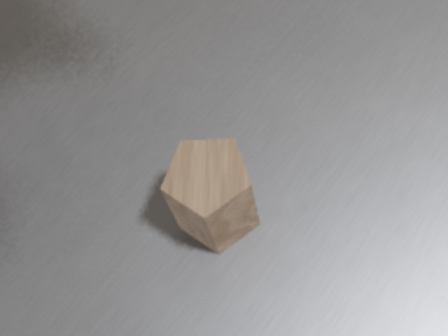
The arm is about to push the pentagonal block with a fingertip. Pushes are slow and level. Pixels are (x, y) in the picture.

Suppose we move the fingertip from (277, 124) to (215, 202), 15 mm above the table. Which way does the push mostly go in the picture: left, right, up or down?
down

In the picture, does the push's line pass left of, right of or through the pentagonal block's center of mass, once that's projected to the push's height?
Through it

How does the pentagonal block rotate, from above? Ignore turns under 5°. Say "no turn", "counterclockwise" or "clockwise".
no turn
